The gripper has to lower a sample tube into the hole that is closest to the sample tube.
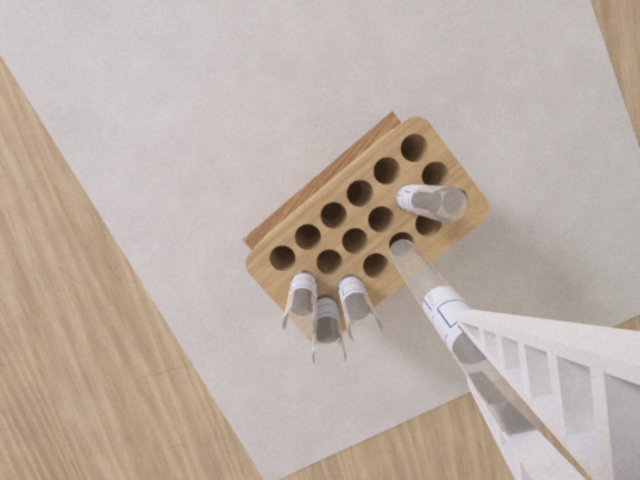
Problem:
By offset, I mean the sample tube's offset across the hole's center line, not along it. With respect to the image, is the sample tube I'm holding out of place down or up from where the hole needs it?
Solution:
down
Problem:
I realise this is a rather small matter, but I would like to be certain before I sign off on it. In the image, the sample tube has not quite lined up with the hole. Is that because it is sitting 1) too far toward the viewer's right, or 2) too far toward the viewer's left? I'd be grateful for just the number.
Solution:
2
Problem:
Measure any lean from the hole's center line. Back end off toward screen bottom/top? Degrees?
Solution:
Toward screen bottom, 10°
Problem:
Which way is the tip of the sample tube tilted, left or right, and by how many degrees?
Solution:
Left, 3 degrees
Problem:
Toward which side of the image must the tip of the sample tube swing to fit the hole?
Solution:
Right
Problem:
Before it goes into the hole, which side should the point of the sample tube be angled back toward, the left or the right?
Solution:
It should be angled back toward the right.
